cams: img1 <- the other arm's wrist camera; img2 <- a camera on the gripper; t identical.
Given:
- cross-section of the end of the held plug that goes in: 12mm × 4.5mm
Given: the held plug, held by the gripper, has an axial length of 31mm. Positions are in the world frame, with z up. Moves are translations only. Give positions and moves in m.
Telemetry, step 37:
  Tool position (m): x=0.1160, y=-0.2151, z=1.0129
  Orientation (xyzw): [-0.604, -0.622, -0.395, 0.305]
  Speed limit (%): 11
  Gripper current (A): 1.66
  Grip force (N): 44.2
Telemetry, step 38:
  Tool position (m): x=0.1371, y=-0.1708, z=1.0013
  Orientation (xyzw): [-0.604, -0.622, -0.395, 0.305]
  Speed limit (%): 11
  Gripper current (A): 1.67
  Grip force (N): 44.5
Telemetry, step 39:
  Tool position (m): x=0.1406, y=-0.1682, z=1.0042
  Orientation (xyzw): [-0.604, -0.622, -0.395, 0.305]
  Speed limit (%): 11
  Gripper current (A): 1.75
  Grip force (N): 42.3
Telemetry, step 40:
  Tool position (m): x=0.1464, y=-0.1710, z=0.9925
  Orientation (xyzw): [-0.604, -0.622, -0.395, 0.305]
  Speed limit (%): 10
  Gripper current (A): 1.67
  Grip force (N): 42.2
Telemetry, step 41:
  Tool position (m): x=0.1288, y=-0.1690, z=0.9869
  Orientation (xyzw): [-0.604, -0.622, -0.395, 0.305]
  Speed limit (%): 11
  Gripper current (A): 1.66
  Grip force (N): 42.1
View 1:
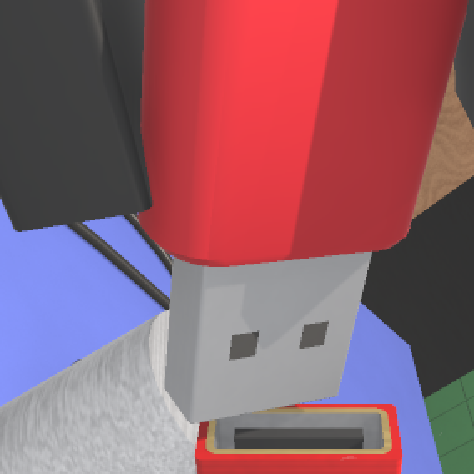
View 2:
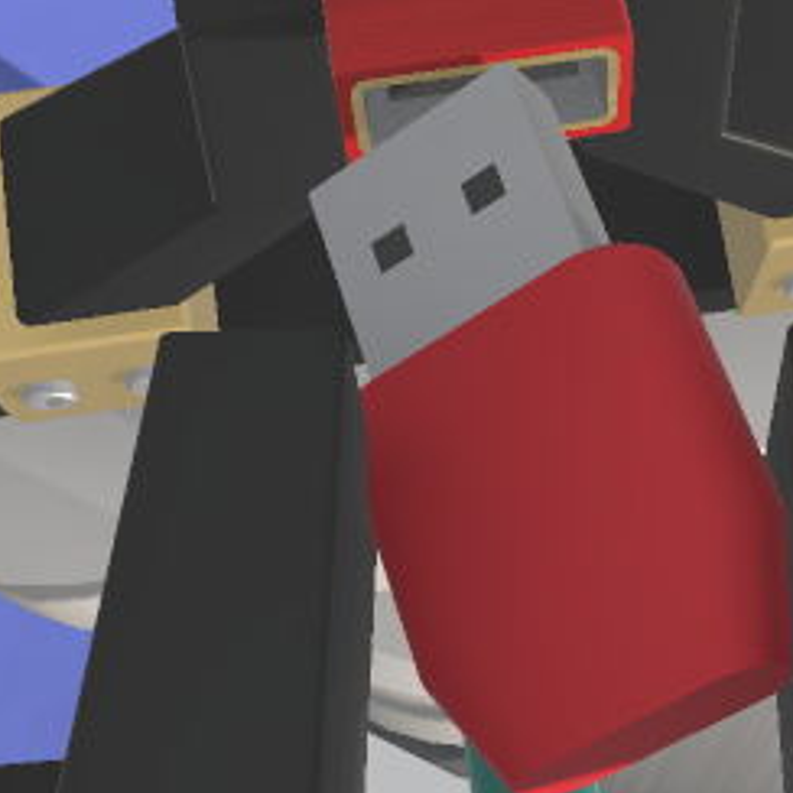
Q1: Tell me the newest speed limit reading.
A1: 11%

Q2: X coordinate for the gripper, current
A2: 0.1288
